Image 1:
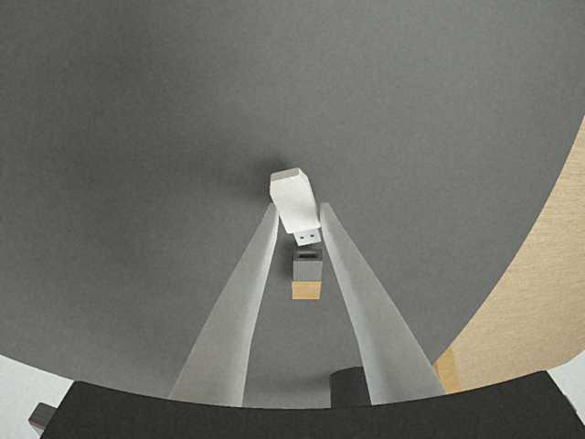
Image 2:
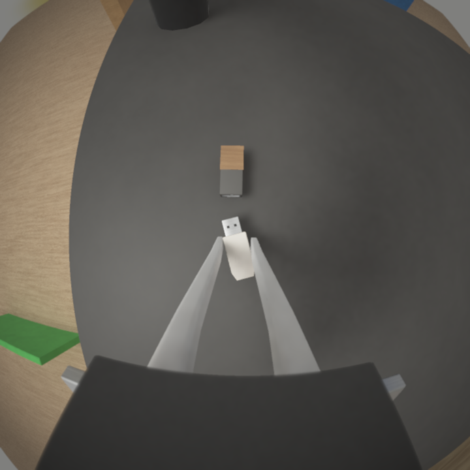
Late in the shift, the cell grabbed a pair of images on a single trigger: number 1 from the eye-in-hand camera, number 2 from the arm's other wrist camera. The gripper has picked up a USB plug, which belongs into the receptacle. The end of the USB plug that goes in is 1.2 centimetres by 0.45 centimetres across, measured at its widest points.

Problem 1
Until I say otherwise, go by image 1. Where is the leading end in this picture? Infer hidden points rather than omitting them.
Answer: (309, 240)
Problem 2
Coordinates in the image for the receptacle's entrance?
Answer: (307, 255)
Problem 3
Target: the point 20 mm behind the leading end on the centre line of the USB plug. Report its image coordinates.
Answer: (299, 213)
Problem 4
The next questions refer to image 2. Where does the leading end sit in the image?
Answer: (229, 218)
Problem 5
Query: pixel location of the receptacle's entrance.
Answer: (231, 195)
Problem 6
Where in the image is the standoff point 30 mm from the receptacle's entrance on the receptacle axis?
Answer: (229, 235)
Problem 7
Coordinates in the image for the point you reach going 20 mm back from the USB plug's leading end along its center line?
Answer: (236, 245)
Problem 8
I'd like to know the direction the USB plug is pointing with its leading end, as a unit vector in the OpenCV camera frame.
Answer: [-0.25, -0.97, 0.05]
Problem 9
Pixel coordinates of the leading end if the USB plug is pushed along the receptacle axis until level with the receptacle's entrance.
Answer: (230, 194)
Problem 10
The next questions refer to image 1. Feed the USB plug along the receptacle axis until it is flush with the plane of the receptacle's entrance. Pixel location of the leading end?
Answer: (308, 262)
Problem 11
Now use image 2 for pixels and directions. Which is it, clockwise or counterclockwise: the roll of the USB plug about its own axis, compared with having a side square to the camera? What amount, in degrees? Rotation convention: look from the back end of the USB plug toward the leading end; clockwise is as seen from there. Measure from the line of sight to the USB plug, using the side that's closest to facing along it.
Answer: Unclear from this view: probably between 21 degrees clockwise and 7 degrees counterclockwise. I'd look again from closer, or from another side.
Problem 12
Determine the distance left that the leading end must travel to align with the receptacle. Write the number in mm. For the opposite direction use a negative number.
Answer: -0.4
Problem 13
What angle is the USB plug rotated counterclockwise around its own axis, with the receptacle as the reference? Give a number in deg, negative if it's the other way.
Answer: 1
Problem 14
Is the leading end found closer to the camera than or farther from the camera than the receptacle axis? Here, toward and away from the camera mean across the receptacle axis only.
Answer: Closer
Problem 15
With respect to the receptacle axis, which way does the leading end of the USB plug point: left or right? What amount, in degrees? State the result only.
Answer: 16 degrees left
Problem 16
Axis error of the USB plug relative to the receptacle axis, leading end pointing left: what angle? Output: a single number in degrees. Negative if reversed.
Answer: 16
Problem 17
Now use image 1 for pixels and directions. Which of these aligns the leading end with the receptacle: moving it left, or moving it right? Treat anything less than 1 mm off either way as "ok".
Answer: ok
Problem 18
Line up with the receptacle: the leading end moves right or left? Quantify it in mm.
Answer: 0.6 mm left
